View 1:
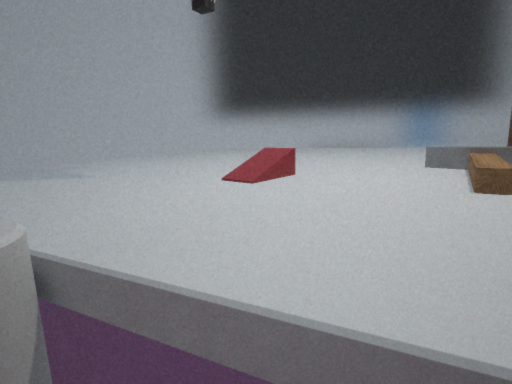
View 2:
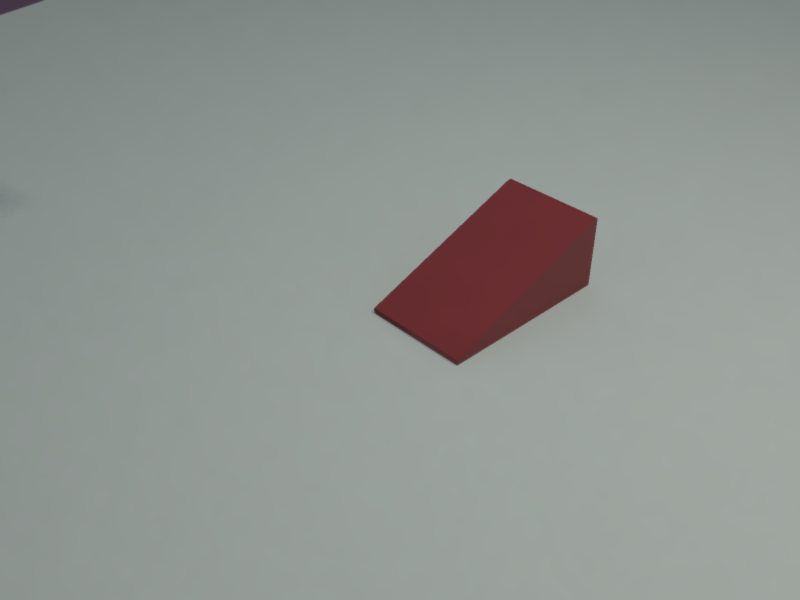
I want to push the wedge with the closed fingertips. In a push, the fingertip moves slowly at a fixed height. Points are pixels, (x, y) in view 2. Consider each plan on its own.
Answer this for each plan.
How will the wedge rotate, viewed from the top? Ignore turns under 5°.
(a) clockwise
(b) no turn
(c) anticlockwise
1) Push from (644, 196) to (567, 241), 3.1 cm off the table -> a
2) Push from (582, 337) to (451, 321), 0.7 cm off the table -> a
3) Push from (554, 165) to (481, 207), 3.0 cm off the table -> c
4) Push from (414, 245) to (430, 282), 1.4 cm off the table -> c
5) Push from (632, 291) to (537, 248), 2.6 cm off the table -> c
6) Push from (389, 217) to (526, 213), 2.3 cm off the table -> a
